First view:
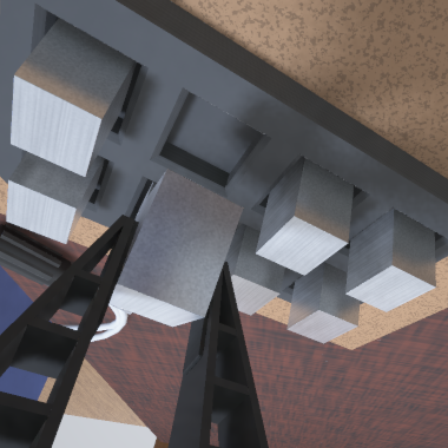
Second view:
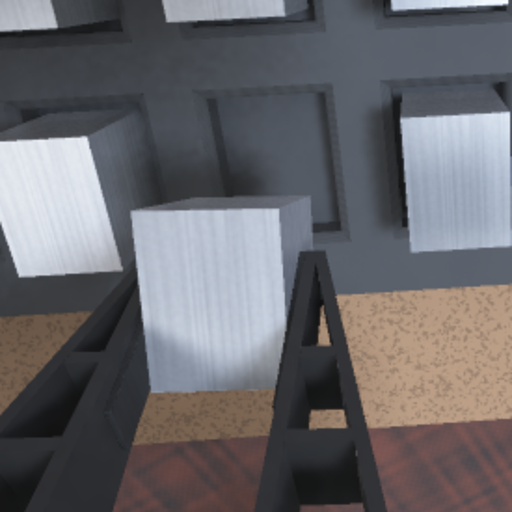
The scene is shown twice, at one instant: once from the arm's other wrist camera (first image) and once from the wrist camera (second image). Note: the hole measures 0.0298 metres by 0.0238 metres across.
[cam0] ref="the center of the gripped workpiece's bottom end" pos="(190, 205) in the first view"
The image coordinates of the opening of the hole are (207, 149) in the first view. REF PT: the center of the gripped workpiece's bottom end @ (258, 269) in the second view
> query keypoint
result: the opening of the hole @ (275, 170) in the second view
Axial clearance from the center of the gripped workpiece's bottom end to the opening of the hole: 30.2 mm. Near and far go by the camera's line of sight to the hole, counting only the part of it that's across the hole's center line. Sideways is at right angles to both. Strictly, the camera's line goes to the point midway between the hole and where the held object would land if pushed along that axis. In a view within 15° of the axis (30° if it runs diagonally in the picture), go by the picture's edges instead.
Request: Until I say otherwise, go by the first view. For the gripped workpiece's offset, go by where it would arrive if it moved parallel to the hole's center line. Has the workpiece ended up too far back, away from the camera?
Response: No

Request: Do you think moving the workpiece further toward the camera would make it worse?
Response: Yes

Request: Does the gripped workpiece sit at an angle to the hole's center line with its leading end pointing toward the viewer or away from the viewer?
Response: toward

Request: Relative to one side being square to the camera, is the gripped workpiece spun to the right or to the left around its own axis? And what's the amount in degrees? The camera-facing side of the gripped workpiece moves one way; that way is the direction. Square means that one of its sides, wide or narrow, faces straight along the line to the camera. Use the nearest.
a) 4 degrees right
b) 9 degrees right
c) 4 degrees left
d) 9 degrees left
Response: b

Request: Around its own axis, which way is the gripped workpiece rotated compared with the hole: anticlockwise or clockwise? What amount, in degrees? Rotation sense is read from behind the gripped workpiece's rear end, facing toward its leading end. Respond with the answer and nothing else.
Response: clockwise, 3 degrees
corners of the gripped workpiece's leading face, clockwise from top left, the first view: (167, 168), (243, 207), (208, 234), (142, 203)
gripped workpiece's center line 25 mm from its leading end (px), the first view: (154, 294)
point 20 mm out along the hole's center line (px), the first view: (190, 197)
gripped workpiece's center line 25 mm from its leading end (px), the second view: (220, 297)
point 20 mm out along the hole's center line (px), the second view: (256, 197)
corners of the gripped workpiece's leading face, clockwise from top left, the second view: (195, 197), (310, 195), (318, 337), (209, 340)
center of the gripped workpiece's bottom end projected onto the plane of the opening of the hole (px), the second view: (286, 216)
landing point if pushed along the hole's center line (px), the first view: (217, 127)

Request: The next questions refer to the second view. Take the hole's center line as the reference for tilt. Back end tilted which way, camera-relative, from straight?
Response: Toward the camera.

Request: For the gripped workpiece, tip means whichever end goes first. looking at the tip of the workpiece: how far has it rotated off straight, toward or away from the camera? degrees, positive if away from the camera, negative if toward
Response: +11°
